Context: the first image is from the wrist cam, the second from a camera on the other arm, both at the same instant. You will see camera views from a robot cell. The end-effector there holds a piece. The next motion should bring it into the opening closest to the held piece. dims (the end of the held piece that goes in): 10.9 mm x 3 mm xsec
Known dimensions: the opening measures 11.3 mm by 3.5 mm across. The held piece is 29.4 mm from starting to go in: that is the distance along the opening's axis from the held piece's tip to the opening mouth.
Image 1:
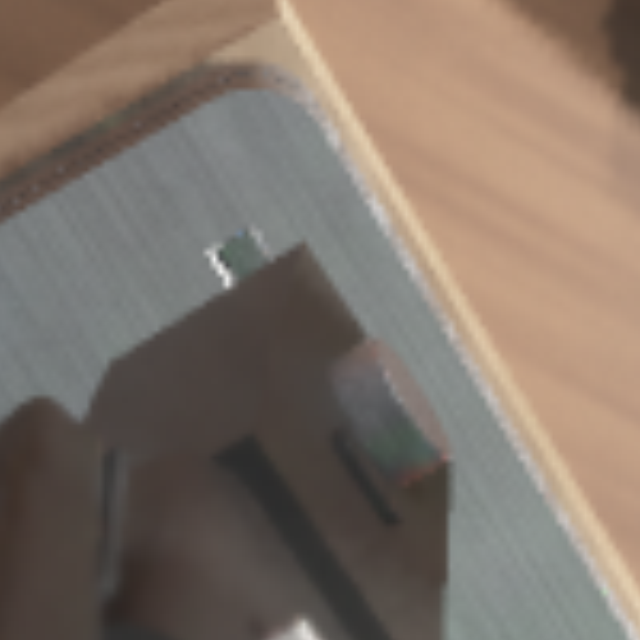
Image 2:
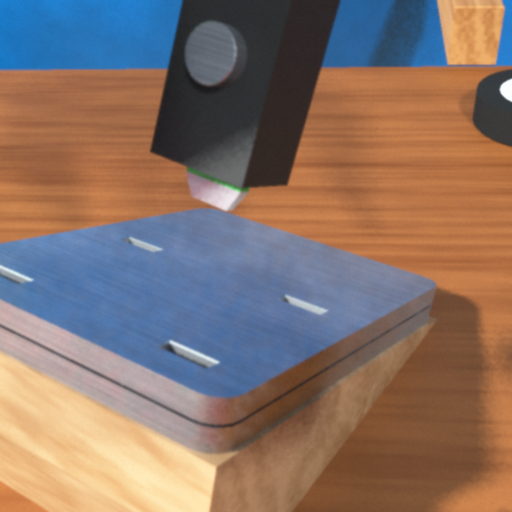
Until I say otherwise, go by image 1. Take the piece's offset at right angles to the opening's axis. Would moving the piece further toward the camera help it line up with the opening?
No

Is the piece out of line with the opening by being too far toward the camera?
Yes

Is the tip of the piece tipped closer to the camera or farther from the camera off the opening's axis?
Farther

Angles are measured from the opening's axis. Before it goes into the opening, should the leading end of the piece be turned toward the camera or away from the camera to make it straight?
toward

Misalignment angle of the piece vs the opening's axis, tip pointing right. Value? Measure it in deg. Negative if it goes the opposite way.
6

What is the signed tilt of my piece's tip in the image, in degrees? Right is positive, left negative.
6°

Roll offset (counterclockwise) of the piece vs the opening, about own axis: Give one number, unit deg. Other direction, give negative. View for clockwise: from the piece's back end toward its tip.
3

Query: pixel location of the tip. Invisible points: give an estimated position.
(286, 389)

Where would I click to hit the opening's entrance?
(269, 302)

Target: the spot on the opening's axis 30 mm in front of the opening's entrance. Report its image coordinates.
(283, 420)

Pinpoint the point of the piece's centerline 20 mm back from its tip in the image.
(266, 474)

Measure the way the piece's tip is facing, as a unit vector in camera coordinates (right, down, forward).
[0.02, -0.22, 0.98]

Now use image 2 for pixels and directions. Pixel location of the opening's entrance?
(187, 353)

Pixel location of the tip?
(211, 203)

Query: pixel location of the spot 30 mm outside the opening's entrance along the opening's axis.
(209, 196)

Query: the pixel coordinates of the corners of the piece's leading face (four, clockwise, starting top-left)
(191, 196), (198, 195), (232, 210), (226, 210)

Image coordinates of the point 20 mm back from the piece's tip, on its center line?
(242, 83)

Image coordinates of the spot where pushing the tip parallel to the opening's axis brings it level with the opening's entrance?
(190, 358)

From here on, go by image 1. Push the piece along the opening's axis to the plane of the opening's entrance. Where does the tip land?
(272, 276)

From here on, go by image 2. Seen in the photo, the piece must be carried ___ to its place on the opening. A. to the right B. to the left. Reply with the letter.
B

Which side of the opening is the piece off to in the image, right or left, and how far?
Right, 0.6 mm
